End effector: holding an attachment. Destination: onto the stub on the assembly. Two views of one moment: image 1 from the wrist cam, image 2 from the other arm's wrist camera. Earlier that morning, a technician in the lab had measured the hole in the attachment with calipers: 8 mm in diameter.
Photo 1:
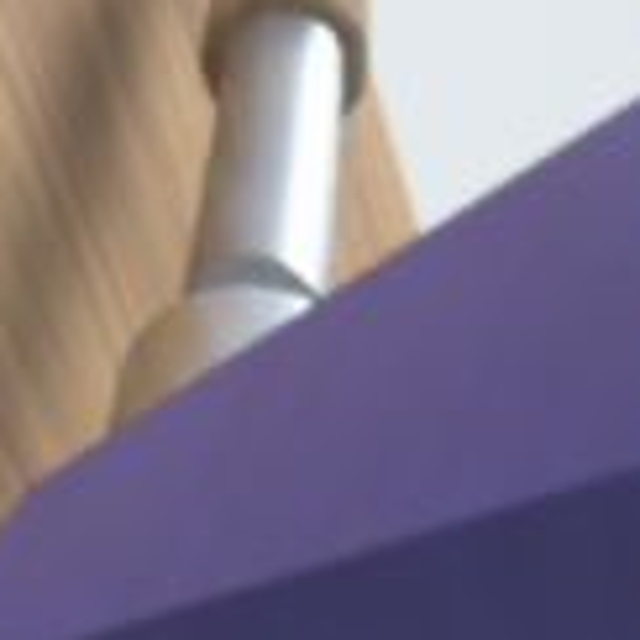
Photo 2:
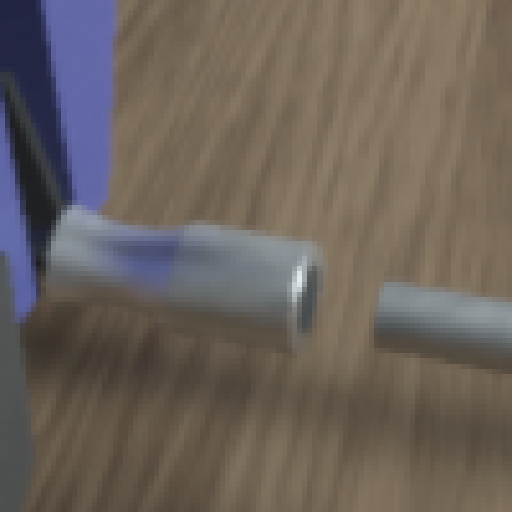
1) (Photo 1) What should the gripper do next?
It's lined up and straight, so push it straight on.
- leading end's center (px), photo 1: (246, 398)
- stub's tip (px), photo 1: (251, 319)
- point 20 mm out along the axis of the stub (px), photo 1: (221, 540)
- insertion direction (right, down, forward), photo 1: [0.17, -0.60, 0.78]
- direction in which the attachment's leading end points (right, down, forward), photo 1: [0.17, -0.60, 0.78]
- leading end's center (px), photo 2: (308, 299)
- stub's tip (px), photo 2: (381, 314)
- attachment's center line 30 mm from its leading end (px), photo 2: (49, 252)
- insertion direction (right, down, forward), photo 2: [0.96, 0.17, -0.21]
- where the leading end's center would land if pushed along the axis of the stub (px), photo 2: (382, 312)
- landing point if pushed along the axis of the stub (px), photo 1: (256, 318)
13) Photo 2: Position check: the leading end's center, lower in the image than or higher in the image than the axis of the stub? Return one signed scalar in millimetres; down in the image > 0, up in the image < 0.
-0.2
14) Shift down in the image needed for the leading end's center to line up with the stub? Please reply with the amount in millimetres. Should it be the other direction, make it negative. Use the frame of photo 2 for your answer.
+0.2
